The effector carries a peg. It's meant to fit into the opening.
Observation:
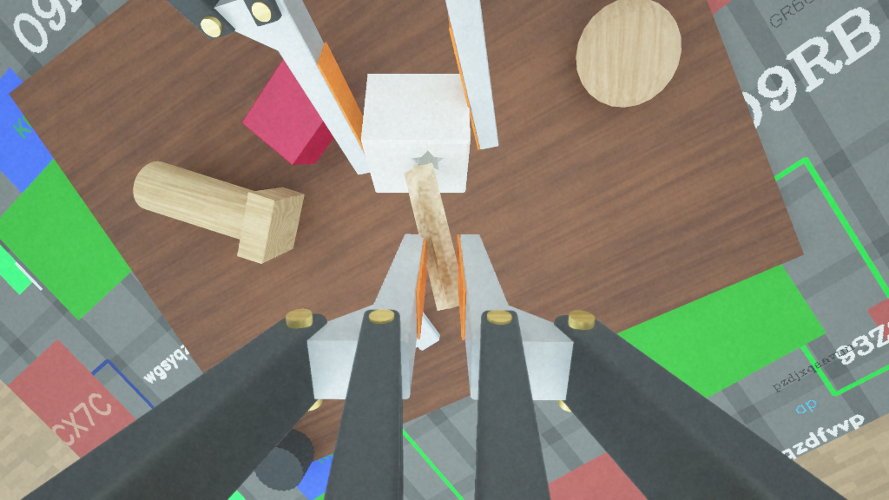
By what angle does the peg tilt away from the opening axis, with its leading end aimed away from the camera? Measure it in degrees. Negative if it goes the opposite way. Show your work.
If it were straight, the peg would be seen about 54° from end-on
It's seen about 73° from end-on
Its tail end leans 73 - 54 = 19° further from the camera, so its leading end points nearer to the camera
Final answer: -19
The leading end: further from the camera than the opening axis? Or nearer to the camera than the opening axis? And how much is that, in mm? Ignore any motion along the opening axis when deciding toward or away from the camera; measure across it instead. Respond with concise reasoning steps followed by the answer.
Leading end at [419, 168], opening at [428, 162]
Gap along the axis ≈ 2.1 mm
Pushed straight in, it lands at [419, 163]
Its miss has a component of 1.7 px further from the camera
Scale that way ≈ 1.86 px/mm
Offset = 1.7 / 1.86 = 0.9 mm
Final answer: further, 0.9 mm
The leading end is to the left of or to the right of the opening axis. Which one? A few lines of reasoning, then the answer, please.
Leading end at [419, 168], opening at [428, 162]
Gap along the axis ≈ 2.1 mm
Pushed straight in, it lands at [419, 163]
Its miss has a component of 8.3 px to the left
Scale that way ≈ 3.06 px/mm
Offset = 8.3 / 3.06 = 2.7 mm
Final answer: left
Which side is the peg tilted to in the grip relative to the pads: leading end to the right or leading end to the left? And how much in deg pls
left, 14°
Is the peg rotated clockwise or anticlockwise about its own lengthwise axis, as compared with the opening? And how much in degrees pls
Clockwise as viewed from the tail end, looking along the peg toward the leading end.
anticlockwise, 21°
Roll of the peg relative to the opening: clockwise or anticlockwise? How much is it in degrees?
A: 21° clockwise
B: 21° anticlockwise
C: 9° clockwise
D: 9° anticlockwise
B
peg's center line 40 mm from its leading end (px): [449, 288]
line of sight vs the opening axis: 53°
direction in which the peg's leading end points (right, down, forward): [-0.24, -0.97, 0.09]
